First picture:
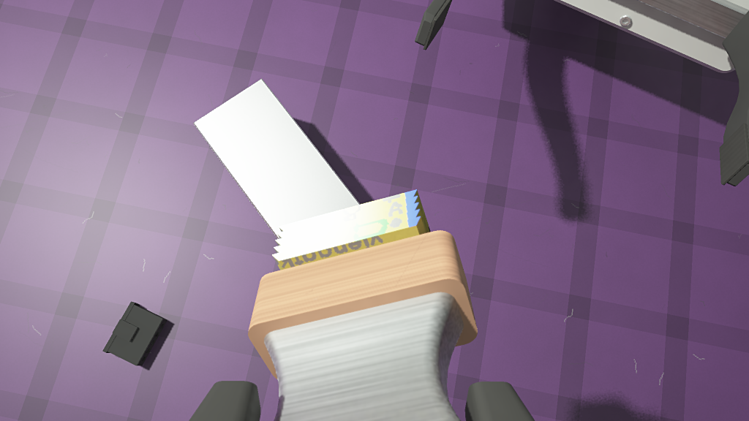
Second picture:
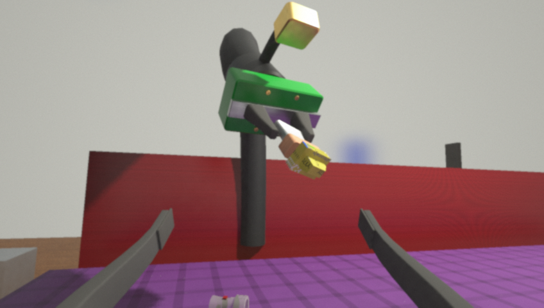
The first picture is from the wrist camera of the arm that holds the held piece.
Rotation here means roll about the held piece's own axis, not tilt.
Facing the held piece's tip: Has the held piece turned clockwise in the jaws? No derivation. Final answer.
yes
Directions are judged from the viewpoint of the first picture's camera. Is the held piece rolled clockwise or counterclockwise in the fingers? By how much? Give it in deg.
counterclockwise, 19 degrees
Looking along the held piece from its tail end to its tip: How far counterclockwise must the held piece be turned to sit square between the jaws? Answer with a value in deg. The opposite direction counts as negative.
-19
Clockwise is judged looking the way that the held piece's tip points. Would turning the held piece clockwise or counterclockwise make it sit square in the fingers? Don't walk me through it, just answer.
clockwise
